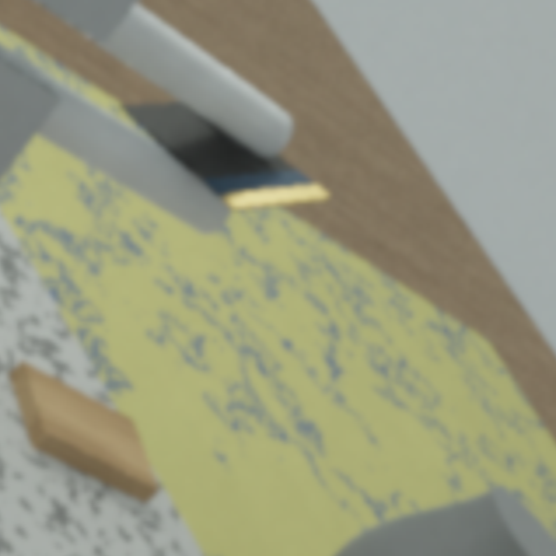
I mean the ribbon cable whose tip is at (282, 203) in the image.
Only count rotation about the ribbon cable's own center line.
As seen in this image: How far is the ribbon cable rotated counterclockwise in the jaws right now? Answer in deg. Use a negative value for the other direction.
30
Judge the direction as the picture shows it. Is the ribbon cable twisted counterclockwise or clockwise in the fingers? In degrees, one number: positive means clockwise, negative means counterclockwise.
-30
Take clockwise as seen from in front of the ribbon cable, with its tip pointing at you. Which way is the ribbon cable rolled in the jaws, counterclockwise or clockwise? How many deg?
30 degrees counterclockwise
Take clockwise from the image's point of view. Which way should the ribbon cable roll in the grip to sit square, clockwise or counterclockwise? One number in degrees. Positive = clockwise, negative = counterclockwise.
30
